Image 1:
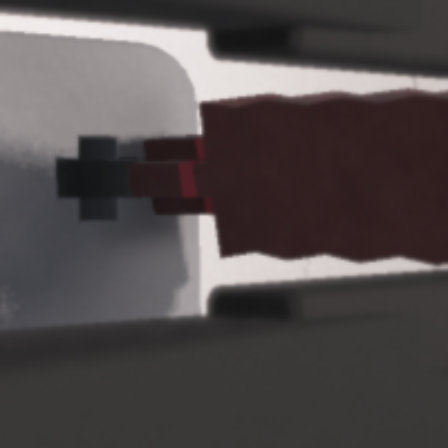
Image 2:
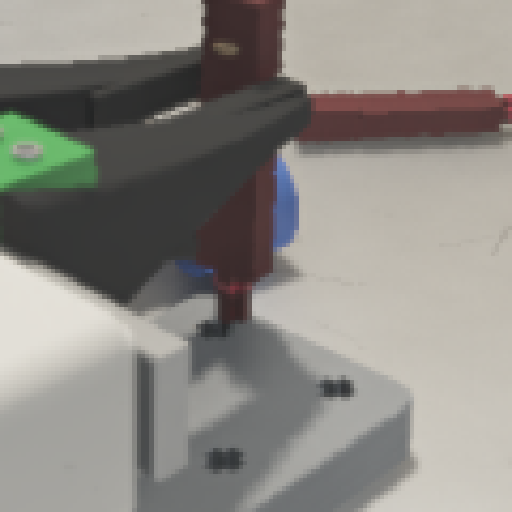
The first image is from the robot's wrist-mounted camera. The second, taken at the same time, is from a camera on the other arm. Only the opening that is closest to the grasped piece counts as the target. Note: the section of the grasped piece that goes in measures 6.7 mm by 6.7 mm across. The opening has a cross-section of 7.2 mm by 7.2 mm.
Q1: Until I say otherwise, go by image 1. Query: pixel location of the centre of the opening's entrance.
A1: (99,178)

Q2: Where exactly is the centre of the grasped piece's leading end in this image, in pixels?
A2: (162,174)

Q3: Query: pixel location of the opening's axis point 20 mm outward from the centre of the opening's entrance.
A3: (252,171)

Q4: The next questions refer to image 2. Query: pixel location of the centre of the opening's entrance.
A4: (214,328)

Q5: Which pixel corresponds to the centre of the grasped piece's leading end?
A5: (232,316)

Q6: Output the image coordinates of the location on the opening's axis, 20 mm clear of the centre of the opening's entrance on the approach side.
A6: (211,236)

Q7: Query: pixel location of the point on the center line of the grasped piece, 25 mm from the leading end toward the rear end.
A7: (236,199)

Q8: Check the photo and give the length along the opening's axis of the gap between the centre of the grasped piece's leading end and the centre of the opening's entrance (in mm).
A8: 0.3

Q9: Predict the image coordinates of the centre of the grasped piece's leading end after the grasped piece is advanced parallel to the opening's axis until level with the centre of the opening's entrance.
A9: (232,317)

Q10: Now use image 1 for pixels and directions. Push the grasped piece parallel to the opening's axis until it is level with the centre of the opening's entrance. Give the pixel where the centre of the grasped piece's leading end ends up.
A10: (160,174)

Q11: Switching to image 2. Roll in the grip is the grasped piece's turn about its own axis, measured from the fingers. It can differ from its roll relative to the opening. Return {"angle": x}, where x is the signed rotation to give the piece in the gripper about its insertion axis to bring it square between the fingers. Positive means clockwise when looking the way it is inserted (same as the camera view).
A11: {"angle": 9}

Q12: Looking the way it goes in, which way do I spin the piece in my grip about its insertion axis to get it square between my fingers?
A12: Clockwise

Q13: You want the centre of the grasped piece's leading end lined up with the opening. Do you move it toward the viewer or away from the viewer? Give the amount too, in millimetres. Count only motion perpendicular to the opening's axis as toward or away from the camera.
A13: 4.2 mm toward

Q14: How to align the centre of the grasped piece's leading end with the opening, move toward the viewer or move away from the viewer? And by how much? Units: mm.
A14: 4.2 mm toward

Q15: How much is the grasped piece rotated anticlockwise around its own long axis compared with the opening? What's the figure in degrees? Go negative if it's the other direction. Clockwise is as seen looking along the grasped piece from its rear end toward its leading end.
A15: +9

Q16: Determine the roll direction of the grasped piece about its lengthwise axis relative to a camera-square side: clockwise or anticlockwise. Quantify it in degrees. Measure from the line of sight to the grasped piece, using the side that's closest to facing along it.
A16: Unclear from this view: somewhere between 63° clockwise and 8° clockwise. A closer look or another angle would help.
